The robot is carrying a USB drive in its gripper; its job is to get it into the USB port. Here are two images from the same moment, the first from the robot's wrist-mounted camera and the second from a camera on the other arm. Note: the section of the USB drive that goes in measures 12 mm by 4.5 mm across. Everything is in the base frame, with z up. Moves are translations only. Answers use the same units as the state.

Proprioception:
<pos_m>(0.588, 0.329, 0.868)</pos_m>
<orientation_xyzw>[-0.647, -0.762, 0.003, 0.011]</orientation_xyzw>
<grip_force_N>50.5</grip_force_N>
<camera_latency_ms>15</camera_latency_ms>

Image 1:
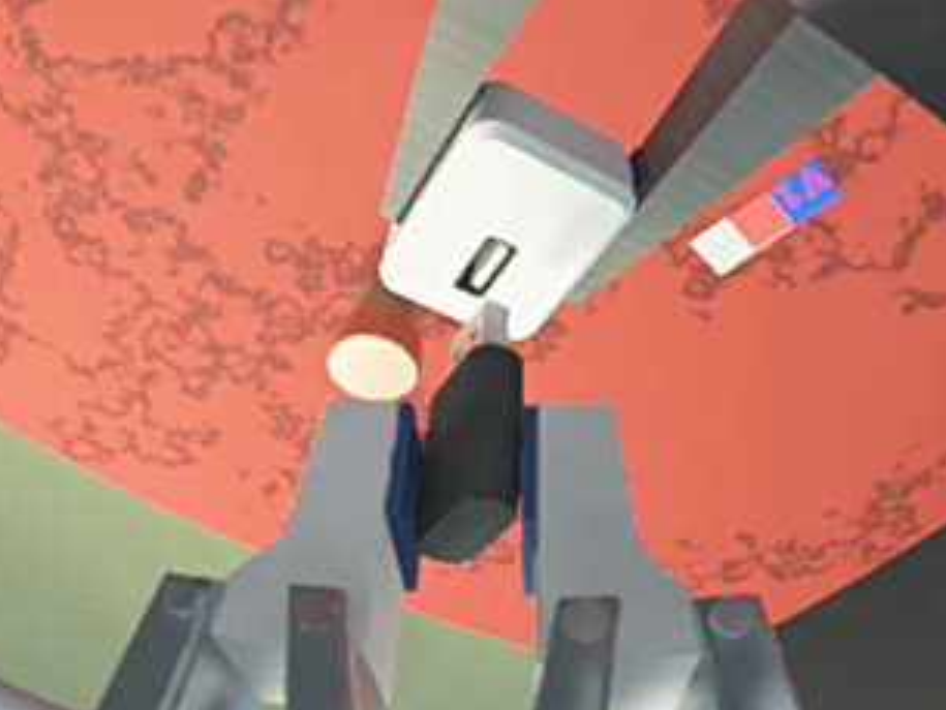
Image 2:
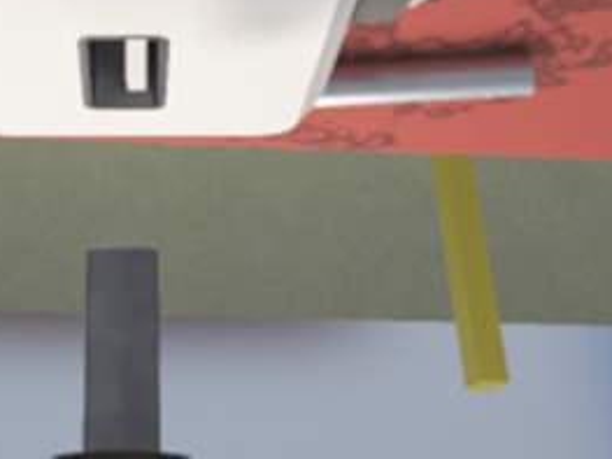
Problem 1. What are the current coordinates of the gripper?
(0.588, 0.329, 0.868)
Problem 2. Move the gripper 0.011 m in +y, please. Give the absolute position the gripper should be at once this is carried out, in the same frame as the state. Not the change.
(0.588, 0.340, 0.868)
